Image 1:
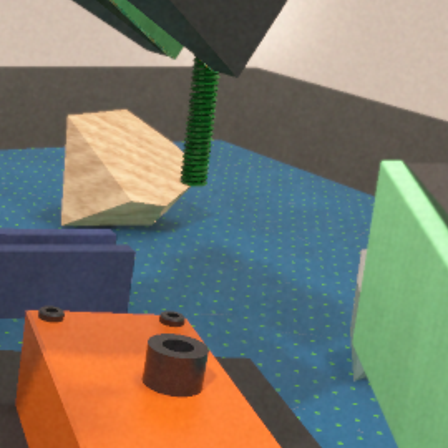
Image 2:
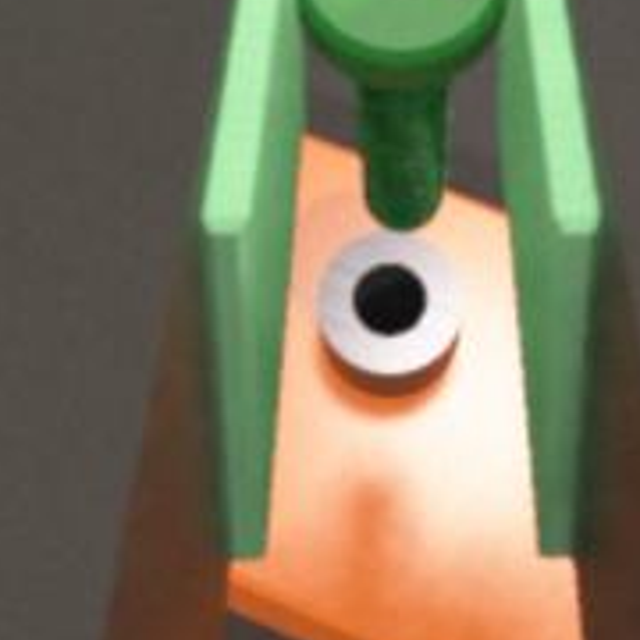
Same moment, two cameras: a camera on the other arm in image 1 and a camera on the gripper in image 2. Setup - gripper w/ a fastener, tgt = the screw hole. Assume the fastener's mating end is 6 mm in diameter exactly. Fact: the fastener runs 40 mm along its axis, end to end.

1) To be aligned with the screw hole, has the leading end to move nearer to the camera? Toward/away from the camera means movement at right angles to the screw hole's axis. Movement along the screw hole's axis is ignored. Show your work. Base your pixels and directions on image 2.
Image 2: leading end at (403, 195), screw hole at (390, 299)
Image 1: leading end at (193, 183), screw hole at (178, 345)
Let g be the gap along the axis, d the offset away from image 2's camera, and s the offset to the right in image 2
s ≈ 1.2 mm
In image 2 it looks 7.4 mm out along the axis: 0.29 g + 0.96 d - 0.01 s = 7.4
In image 1 it looks 34.3 mm out along the axis: 0.93 g + 0.26 d - 0.27 s = 34.3
Solving: g = 38.3 mm, d = -3.9 mm
=> No
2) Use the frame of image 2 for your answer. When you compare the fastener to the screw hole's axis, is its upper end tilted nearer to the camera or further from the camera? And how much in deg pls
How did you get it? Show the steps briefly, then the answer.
If it were straight, the fastener would be seen about 20° from end-on
It's seen about 18° from end-on
Its upper end leans 20 - 18 = 2° nearer to the camera, so its leading end points further from the camera
=> 2° nearer
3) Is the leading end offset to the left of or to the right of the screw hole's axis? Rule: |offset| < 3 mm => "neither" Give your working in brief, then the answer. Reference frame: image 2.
Leading end at (403, 195), screw hole at (390, 299)
Gap along the axis ≈ 38.5 mm
Pushed straight in, it lands at (403, 342)
Its miss has a component of 13.1 px to the right
Scale that way ≈ 10.74 px/mm
Offset = 13.1 / 10.74 = 1.2 mm
=> neither
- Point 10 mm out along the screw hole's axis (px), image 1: (184, 304)
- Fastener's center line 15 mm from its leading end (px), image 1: (201, 113)
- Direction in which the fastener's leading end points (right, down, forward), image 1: [-0.07, 0.95, 0.31]
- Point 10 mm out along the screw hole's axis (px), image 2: (389, 265)
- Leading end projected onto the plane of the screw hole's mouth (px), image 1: (167, 350)
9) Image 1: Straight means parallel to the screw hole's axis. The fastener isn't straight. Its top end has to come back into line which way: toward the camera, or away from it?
away
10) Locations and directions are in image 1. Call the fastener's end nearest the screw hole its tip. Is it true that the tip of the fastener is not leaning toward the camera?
Yes
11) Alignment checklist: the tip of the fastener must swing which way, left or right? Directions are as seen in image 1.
left
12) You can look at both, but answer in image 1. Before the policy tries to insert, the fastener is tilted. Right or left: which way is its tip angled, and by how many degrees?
Right, 2 degrees
